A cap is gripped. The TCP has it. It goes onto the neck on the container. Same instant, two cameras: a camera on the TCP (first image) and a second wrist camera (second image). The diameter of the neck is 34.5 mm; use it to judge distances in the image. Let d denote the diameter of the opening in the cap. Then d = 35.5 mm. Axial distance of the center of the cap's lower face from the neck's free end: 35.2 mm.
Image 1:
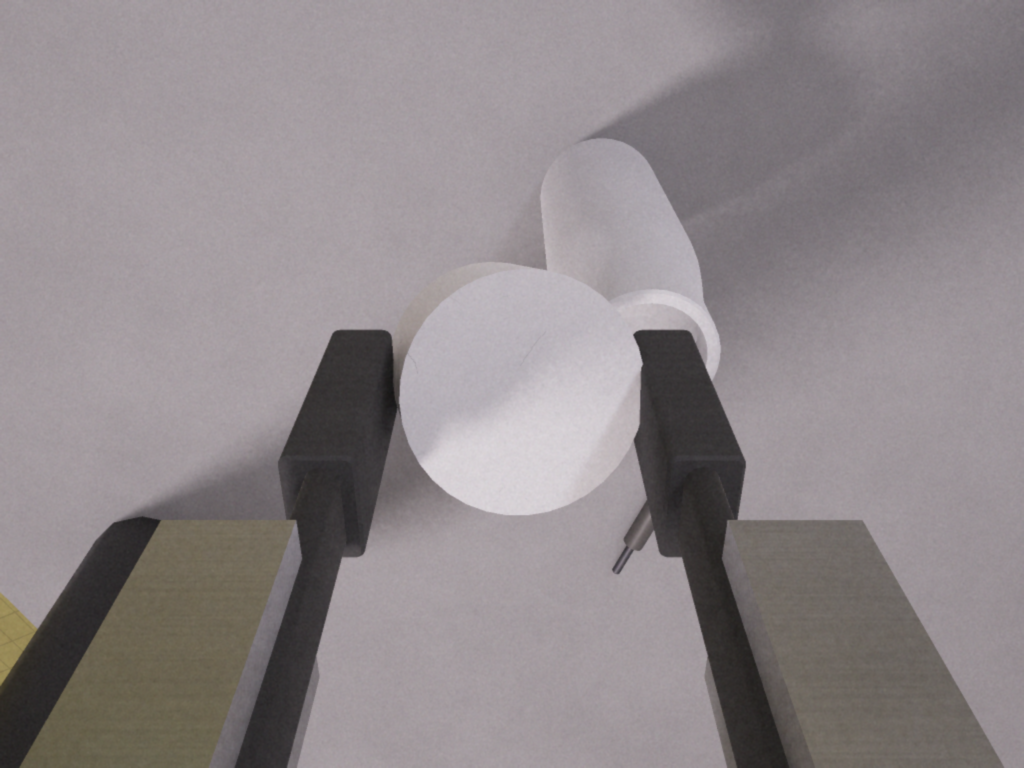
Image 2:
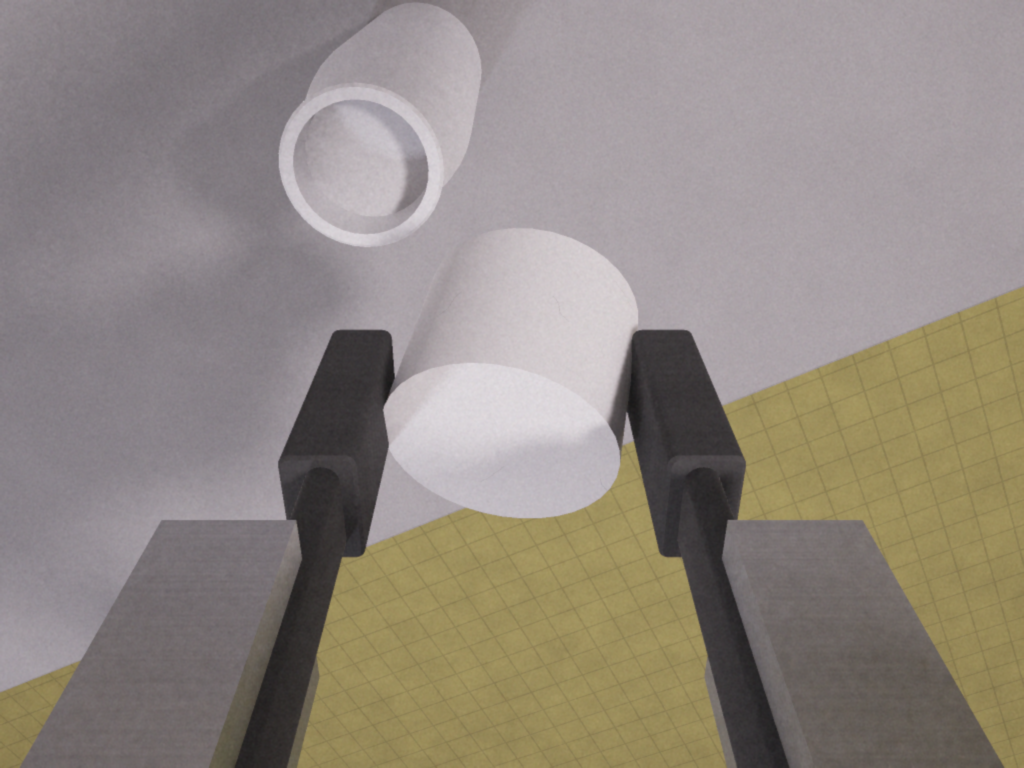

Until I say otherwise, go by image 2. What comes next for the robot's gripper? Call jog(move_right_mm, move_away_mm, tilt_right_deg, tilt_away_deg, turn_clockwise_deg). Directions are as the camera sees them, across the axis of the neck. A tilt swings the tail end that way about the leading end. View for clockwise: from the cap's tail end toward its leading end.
jog(-38.5, -8.0, 6, -21, 0)
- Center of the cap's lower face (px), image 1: x=491, y=364
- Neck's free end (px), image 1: x=646, y=358
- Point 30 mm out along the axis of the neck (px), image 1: x=667, y=426
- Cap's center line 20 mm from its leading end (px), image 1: x=511, y=382
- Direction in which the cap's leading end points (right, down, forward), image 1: [-0.19, -0.17, 0.97]
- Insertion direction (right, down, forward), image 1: [0.00, -0.48, 0.88]
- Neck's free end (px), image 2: x=361, y=169
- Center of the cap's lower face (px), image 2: x=533, y=312
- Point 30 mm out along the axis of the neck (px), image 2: x=335, y=213
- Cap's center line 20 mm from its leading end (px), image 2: x=512, y=392
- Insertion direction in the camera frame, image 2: [0.00, -0.48, 0.88]
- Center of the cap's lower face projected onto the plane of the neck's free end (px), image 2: x=529, y=246
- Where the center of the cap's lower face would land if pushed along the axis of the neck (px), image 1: x=494, y=291
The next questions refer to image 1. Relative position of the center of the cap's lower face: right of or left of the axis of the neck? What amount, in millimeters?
32 mm left
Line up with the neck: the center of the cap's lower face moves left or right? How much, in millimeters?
32 mm right
